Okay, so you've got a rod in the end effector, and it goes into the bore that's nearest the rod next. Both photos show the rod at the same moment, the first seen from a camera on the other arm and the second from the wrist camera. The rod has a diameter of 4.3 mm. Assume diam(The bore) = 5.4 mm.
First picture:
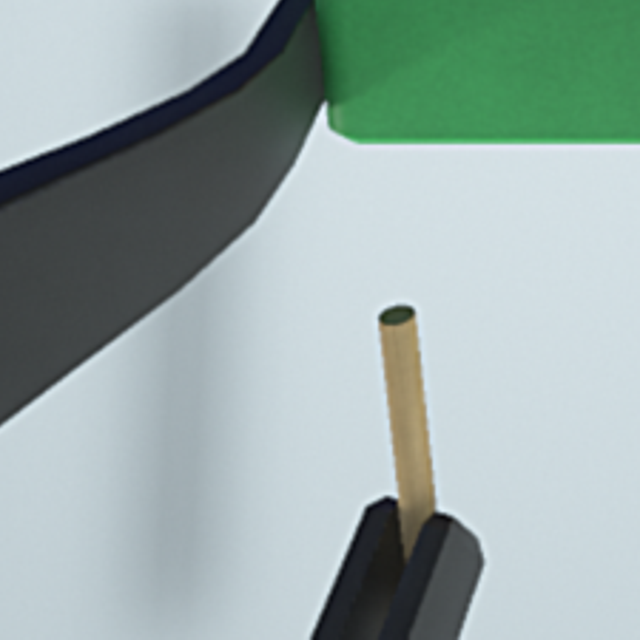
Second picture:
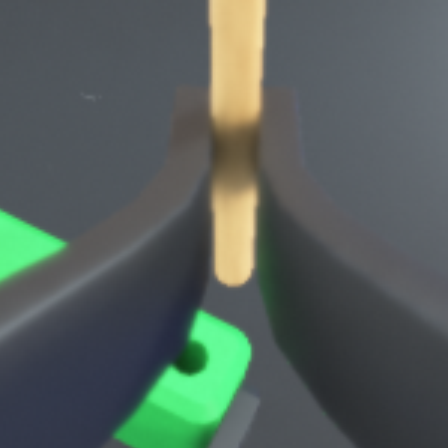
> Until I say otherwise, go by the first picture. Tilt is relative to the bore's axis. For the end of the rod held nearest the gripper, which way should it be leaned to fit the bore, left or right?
left

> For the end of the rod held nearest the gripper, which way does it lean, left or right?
right

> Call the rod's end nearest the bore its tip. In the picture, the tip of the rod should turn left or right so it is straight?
right

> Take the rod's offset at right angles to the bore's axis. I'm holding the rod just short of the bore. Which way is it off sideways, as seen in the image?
Left.

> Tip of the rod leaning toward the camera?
No

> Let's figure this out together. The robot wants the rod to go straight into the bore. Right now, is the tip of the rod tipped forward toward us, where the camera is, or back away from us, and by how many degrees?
Back away from us, 10 degrees.

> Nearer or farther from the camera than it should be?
farther

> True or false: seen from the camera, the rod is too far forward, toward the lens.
False

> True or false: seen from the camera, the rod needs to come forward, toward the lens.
True
